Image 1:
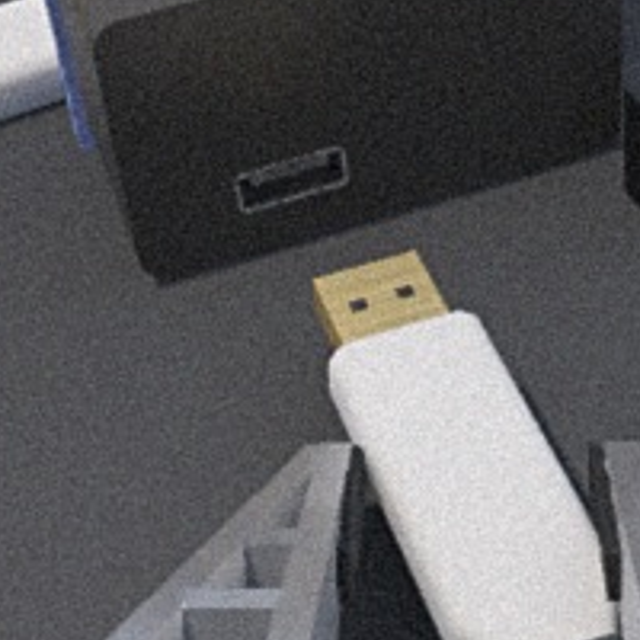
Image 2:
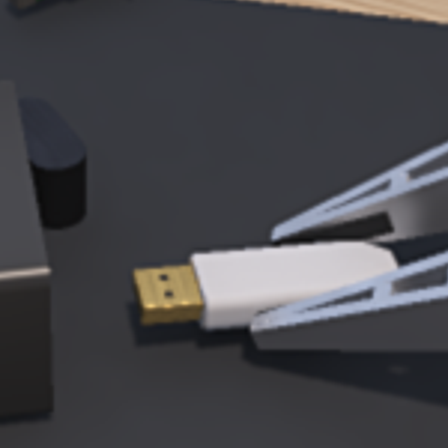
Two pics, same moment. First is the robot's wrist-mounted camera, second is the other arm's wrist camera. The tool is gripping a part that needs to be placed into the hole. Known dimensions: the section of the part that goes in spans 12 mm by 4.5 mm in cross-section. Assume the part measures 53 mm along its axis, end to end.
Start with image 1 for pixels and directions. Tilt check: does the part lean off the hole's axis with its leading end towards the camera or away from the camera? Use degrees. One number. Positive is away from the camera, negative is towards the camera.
-2
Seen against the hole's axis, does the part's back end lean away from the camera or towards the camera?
Away
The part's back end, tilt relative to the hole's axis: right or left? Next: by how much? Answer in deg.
0°
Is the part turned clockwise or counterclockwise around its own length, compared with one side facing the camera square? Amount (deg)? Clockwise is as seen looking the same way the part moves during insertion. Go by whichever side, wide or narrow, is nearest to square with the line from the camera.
Clockwise, 16°
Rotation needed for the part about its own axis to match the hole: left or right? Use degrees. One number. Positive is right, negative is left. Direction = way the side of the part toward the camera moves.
-2
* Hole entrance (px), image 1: (292, 180)
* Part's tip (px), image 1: (365, 278)
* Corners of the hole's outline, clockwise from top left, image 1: (238, 178), (340, 148), (344, 181), (243, 211)
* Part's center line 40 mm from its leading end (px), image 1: (507, 558)
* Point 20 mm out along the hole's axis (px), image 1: (345, 289)
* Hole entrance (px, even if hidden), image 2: (40, 318)
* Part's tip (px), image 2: (137, 297)
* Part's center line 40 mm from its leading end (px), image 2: (332, 280)
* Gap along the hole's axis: 20 mm
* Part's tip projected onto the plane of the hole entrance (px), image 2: (39, 307)
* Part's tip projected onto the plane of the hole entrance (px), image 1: (310, 170)
